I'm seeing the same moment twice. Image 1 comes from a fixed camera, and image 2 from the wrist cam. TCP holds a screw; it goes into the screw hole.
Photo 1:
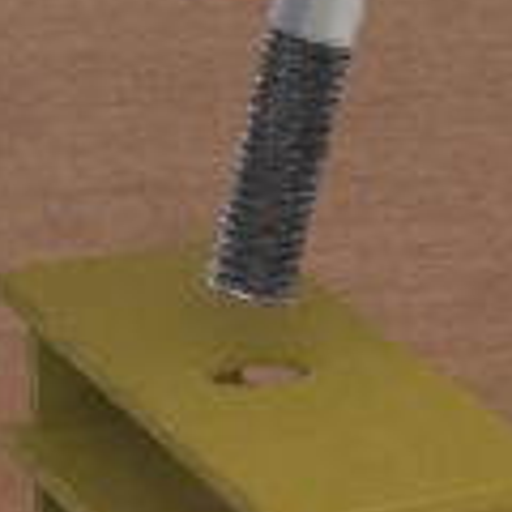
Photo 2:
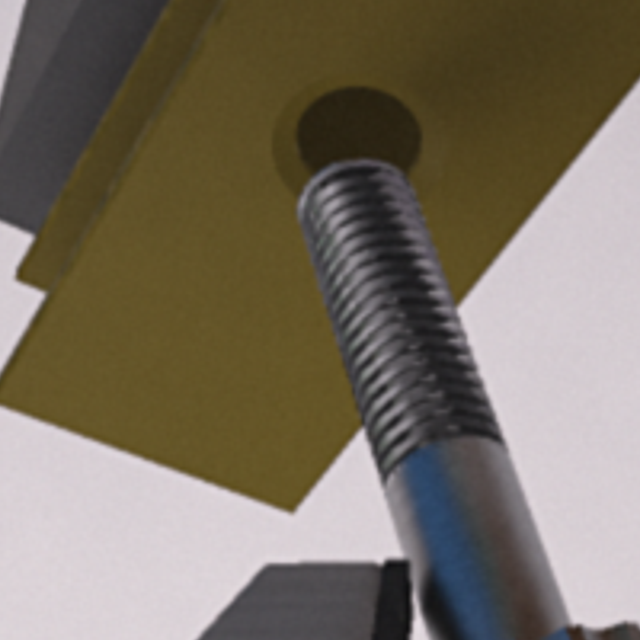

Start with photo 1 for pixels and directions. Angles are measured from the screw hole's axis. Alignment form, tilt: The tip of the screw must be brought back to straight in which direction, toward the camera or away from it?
The tip must be brought back 4° away from the camera.

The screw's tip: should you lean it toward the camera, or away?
away

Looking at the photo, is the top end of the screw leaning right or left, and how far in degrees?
Right, 14°

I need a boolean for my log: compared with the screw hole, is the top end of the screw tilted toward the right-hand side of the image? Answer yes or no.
yes
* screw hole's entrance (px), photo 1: (257, 362)
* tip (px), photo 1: (248, 290)
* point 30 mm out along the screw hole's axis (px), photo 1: (251, 100)
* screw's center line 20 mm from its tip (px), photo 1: (291, 116)
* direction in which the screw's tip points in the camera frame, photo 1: [-0.27, 0.94, 0.23]
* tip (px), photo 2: (354, 200)
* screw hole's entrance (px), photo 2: (359, 150)
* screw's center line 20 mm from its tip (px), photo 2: (415, 380)
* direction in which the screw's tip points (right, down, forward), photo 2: [-0.33, -0.80, 0.51]
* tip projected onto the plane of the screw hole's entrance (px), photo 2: (352, 144)
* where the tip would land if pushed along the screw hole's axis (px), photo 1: (250, 363)
